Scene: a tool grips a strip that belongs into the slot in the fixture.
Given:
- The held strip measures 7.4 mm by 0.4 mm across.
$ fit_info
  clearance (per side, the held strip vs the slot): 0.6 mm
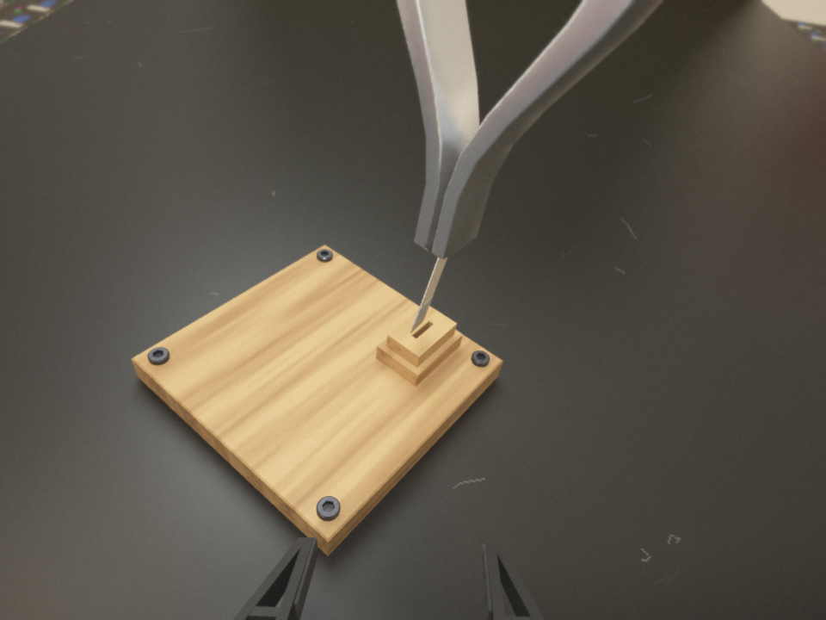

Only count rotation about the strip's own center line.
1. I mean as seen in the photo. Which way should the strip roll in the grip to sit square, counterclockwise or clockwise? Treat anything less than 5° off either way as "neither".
Clockwise

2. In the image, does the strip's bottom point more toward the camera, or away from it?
Away
